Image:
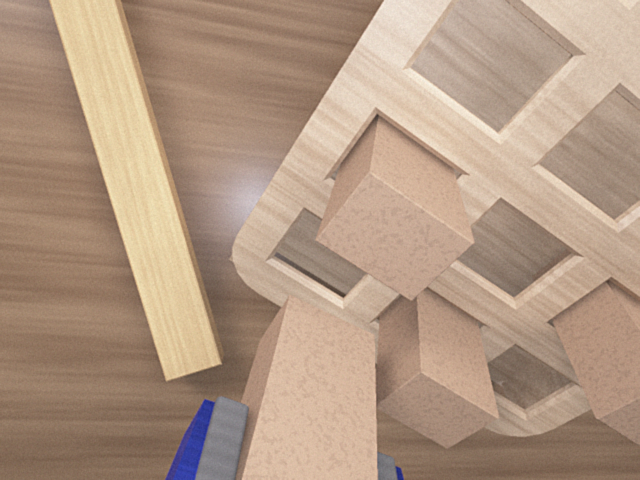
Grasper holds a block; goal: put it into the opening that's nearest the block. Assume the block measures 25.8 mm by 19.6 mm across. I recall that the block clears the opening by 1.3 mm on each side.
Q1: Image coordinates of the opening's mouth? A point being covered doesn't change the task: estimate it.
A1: (325, 261)

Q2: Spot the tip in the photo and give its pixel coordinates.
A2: (316, 337)

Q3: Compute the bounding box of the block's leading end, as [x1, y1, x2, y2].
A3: [260, 293, 374, 375]

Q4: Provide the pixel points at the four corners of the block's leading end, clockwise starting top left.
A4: (289, 293), (374, 334), (339, 375), (260, 340)

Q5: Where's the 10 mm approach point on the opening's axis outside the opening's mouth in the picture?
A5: (319, 280)

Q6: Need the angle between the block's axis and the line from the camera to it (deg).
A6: 45°

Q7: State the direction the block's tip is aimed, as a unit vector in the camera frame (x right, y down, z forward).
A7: [0.10, -0.51, 0.85]

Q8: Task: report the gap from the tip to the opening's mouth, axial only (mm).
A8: 25 mm

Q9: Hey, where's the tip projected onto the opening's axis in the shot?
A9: (310, 313)

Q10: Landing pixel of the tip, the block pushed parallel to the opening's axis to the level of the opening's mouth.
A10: (328, 282)

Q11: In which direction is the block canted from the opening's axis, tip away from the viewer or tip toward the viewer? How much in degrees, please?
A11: away, 1°

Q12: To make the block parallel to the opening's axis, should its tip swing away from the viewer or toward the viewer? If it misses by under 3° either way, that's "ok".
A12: ok

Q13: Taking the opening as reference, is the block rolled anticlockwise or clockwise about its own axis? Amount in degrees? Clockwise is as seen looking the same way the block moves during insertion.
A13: anticlockwise, 5°

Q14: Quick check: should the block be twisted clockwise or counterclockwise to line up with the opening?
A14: clockwise

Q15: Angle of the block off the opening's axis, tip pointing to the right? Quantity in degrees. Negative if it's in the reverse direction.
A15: -4

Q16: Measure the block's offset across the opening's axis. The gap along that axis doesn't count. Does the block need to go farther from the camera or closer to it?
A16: Closer to the camera, by 8 mm.

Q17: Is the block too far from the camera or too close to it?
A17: Too far from the camera, by 8 mm.

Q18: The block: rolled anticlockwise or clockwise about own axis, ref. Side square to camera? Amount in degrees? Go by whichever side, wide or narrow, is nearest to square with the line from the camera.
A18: clockwise, 21°
